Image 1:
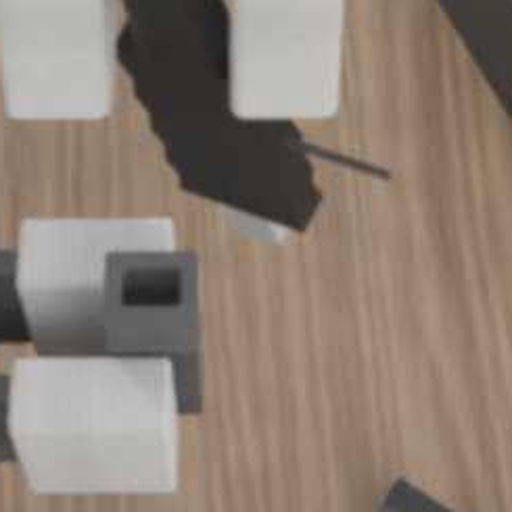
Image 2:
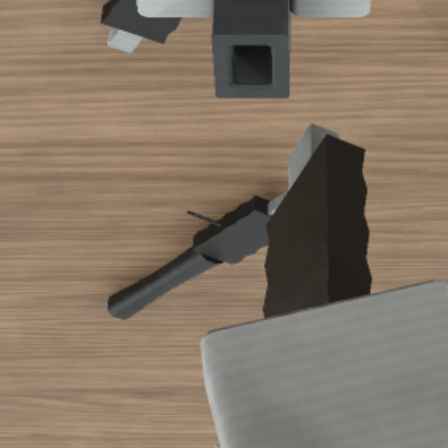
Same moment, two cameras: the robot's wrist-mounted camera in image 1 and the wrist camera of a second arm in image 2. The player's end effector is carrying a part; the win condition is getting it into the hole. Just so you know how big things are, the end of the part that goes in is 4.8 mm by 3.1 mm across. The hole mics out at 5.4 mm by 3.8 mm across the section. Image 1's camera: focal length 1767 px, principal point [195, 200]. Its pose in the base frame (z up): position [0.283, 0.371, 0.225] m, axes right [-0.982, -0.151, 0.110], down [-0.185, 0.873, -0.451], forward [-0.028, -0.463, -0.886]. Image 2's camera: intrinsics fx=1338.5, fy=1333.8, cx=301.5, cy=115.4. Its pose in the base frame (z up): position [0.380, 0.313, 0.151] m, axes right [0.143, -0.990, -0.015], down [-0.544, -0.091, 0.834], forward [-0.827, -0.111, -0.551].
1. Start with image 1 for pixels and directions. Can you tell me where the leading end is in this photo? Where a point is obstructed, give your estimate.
[263, 224]
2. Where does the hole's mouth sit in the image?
[150, 285]
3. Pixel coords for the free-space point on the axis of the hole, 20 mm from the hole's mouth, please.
[140, 179]
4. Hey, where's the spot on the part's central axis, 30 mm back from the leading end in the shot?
[193, 52]
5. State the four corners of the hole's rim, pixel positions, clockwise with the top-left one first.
[121, 266], [181, 266], [180, 304], [120, 304]
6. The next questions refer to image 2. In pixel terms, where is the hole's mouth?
[251, 67]
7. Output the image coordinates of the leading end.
[314, 144]
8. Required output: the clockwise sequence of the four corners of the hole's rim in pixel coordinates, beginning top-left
[229, 47], [271, 47], [272, 87], [232, 87]
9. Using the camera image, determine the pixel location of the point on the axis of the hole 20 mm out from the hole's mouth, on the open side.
[245, 246]
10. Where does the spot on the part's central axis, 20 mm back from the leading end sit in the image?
[314, 293]
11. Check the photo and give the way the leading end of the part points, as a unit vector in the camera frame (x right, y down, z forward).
[0.01, -0.61, 0.79]
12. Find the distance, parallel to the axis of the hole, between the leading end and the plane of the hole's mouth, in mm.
0.7 mm
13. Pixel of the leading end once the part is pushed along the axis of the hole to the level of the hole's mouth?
[314, 139]
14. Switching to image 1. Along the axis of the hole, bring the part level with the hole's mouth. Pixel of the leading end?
[263, 227]
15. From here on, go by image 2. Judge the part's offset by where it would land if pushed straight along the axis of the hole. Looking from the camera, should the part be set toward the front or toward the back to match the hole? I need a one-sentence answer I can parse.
It should be set toward the front.
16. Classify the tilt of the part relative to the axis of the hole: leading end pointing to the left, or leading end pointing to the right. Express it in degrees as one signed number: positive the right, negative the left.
0
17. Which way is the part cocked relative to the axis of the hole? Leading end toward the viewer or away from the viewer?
away
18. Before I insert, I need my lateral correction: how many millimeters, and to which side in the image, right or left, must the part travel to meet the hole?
6.0 mm, left
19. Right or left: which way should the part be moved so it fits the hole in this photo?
left
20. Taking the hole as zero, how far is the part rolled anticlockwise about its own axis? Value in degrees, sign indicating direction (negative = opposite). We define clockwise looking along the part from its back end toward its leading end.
-27
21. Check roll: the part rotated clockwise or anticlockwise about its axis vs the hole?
clockwise
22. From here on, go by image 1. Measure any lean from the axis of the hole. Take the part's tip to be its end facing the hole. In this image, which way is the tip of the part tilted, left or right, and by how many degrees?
Right, 11 degrees
